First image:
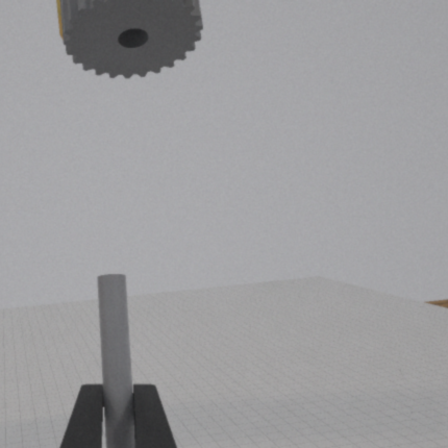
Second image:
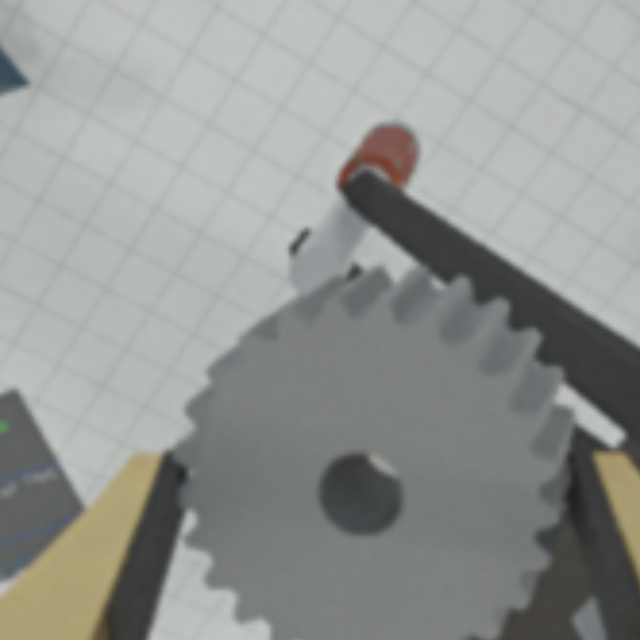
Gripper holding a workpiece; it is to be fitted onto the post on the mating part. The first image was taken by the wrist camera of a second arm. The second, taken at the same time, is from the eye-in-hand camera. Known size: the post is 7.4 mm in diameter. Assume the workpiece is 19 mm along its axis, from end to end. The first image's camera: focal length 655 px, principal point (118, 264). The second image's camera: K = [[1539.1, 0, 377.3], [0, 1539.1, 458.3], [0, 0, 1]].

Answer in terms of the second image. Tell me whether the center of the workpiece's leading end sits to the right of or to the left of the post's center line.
Right

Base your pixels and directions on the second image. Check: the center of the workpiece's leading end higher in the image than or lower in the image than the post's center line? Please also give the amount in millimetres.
Lower, 3.3 mm

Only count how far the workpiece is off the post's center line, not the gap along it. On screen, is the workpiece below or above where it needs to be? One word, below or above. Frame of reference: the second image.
below

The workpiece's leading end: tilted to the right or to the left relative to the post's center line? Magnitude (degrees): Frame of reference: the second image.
Right, 6°

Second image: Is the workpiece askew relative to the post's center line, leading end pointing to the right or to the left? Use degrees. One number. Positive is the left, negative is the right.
-6

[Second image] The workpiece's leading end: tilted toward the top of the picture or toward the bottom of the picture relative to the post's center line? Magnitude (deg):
Down, 3°
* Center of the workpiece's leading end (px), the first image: (133, 38)
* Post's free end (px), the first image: (111, 276)
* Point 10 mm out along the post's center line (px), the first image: (109, 238)
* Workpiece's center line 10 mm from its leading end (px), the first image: (129, 5)
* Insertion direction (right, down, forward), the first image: [0.06, 0.98, -0.19]
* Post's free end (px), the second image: (315, 273)
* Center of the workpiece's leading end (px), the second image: (401, 439)
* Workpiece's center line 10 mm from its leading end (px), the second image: (380, 467)
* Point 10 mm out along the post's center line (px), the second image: (304, 291)
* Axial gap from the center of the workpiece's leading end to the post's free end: 57.6 mm
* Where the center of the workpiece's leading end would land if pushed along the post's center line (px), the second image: (437, 300)
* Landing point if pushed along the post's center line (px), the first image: (148, 263)
